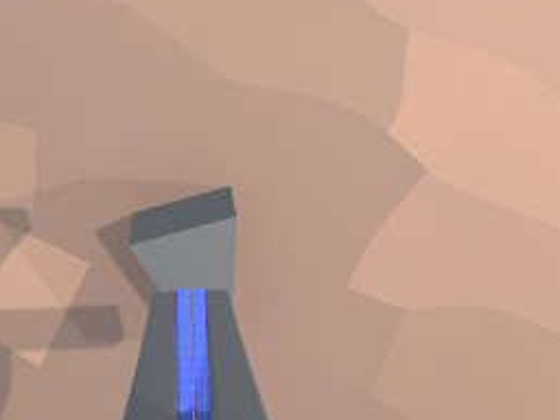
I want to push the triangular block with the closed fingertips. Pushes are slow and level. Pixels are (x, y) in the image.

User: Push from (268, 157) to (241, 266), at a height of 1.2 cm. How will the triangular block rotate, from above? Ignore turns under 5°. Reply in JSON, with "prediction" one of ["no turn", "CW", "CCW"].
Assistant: {"prediction": "no turn"}
